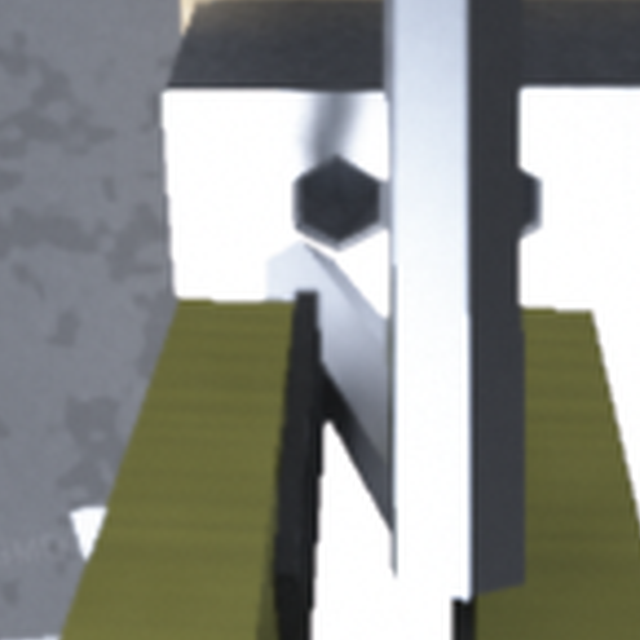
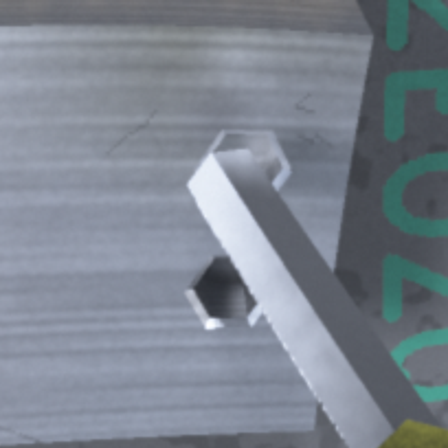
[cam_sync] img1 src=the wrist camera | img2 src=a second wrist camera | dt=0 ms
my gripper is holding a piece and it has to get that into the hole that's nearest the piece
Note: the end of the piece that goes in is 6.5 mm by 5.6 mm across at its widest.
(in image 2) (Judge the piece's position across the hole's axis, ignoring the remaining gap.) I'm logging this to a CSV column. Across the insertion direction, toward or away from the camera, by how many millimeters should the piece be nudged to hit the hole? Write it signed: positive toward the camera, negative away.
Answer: -3
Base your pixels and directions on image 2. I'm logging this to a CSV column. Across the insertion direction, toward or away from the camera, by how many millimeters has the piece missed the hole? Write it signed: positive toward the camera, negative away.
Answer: 3
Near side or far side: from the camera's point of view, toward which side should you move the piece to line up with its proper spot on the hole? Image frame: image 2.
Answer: Far side
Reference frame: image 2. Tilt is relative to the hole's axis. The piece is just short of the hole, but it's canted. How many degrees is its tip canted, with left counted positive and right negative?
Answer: +16°
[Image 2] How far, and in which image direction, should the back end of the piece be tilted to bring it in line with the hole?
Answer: 16° to the left
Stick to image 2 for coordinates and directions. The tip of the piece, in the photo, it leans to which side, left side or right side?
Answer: left
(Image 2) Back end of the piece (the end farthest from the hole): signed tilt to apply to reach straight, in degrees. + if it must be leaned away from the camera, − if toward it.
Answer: -14°
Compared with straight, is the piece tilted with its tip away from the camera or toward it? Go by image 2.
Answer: It's tilted with its tip toward the camera.
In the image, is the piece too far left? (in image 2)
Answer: Yes
